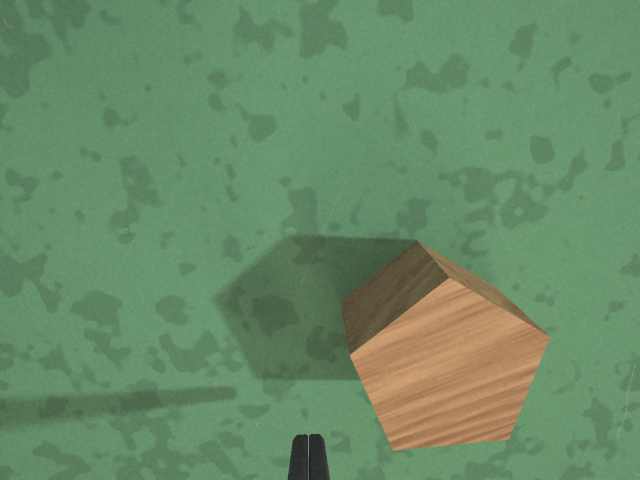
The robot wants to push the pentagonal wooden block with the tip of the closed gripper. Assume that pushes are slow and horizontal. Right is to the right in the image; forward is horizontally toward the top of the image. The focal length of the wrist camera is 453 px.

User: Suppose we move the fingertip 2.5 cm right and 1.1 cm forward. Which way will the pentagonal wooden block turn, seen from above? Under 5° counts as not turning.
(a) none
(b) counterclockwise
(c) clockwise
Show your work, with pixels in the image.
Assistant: The push goes from (308, 439) to (405, 399).
In the image, it goes mostly right.
The center of mass is at (432, 343). Projected to the push's height, it's at (438, 354).
The push's line passes below the center of mass.
Pushing right, below the center of mass, turns it counterclockwise.
Answer: b
